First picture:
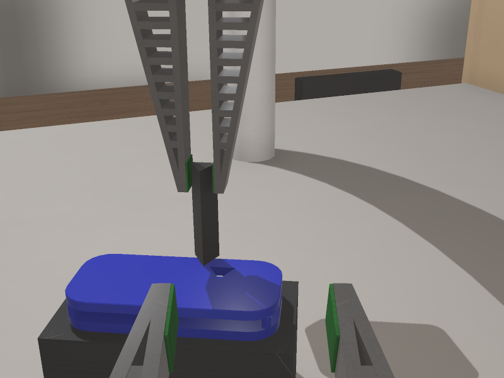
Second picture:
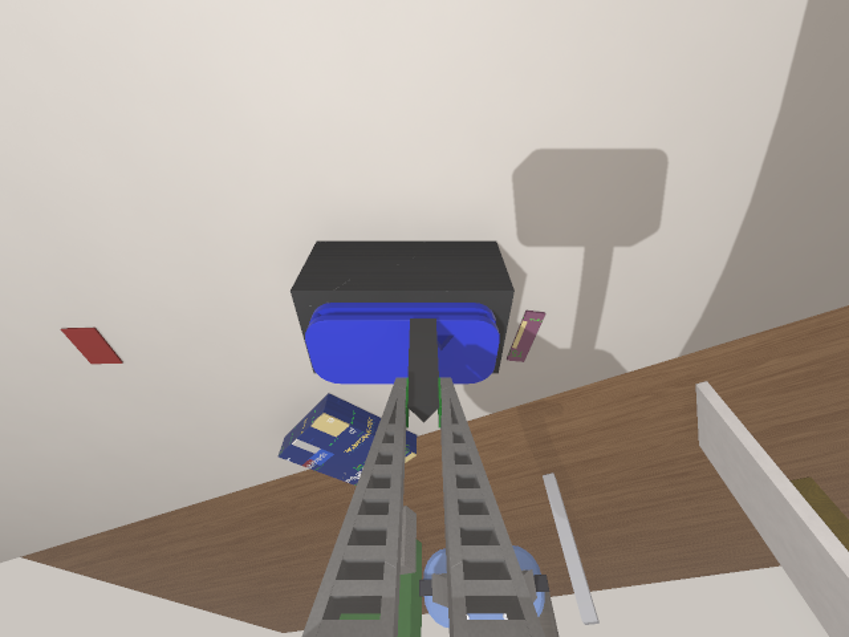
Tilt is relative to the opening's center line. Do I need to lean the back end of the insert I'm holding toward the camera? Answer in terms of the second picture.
Yes.

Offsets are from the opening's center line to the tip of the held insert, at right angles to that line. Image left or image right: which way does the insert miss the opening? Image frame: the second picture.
Image left

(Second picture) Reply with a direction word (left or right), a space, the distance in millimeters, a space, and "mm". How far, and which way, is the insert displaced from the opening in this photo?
left 9.6 mm

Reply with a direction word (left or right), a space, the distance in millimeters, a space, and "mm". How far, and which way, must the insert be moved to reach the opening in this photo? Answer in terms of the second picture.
right 9.6 mm

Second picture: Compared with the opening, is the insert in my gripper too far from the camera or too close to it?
It's too close to the camera.

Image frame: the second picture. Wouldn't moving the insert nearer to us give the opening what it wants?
No
